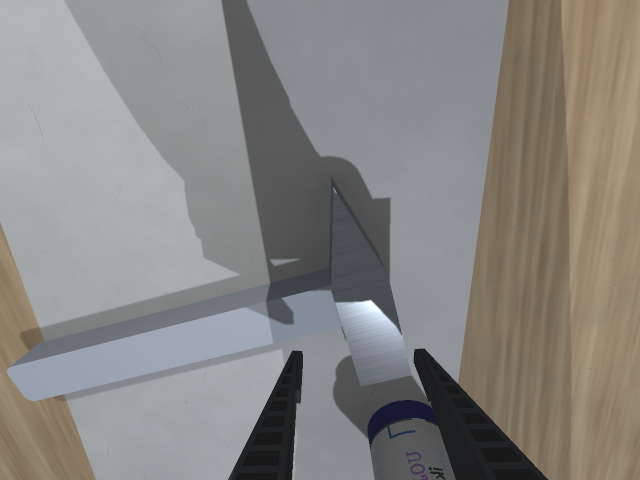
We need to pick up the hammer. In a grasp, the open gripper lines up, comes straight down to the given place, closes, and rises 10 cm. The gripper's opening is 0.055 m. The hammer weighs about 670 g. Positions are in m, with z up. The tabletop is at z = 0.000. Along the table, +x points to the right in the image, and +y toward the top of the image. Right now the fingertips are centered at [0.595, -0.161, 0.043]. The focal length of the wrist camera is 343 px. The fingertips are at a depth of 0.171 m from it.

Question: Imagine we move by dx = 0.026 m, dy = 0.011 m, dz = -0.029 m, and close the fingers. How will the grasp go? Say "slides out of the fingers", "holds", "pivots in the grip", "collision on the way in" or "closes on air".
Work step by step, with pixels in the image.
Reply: Open fingertips: [350, 307] and [447, 305]
Their height above the table: 0.015 m
Way in: a finger hits the hammer at [351, 326].
Answer: collision on the way in
